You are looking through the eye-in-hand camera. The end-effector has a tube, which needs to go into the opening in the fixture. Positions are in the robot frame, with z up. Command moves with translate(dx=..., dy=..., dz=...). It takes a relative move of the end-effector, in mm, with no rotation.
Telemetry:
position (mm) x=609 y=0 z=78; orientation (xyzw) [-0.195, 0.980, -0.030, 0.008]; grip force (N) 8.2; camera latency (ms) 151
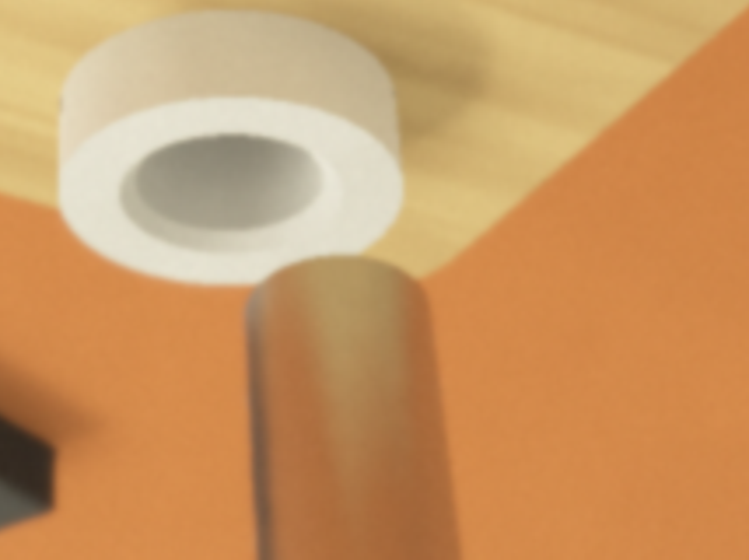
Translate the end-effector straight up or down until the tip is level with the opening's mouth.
translate(dx=0, dy=0, dz=-11)
